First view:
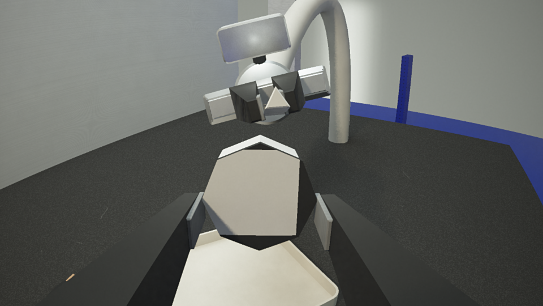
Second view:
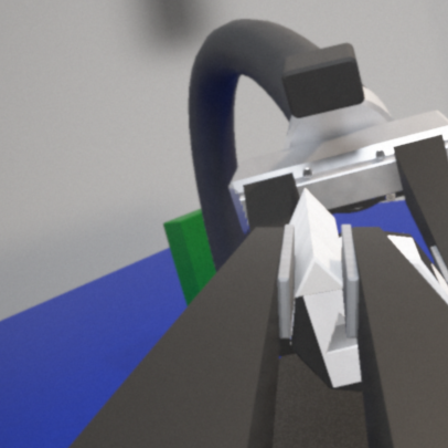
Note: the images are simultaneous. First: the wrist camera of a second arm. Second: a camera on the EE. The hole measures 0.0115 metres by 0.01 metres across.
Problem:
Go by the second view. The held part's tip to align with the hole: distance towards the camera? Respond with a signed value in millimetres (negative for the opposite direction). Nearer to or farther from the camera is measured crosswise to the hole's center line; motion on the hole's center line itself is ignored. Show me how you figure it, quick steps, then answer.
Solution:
The second view: tip at (309, 209), hole at (346, 336)
The first view: tip at (277, 100), hole at (276, 185)
Let g be the gap along the axis, d the offset away from the second view's camera, and s the offset to the right in the second view
s ≈ -7.3 mm
In the second view it looks -28.2 mm out along the axis: 0.52 g + 0.85 d + 0.04 s = -28.2
In the first view it looks 33.2 mm out along the axis: 0.33 g - 0.94 d - 0.06 s = 33.2
Solving: g = 2.1 mm, d = -34.1 mm
Answer: -34.1
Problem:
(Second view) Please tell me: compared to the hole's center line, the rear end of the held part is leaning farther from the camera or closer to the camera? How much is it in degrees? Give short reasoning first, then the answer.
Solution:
If it were straight, the held part would be seen about 19° from end-on
It's seen about 32° from end-on
Its rear end leans 32 - 19 = 13° farther from the camera, so its tip points closer to the camera
Answer: 13° farther
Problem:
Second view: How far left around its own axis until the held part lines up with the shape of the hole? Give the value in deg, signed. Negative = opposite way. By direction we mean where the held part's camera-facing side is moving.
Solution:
6
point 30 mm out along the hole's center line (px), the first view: (273, 166)
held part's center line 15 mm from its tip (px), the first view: (274, 106)
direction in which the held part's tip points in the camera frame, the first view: [0.06, 0.00, -1.00]
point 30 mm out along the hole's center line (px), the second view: (353, 413)
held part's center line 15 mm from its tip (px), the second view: (314, 249)
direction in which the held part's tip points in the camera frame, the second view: [-0.14, -0.45, 0.88]
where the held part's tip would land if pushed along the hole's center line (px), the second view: (309, 206)
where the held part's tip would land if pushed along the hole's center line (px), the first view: (277, 100)
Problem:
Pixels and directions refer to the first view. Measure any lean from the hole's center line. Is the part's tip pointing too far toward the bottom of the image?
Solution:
No
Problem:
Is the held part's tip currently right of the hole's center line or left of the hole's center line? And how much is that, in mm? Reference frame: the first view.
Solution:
0.3 mm right
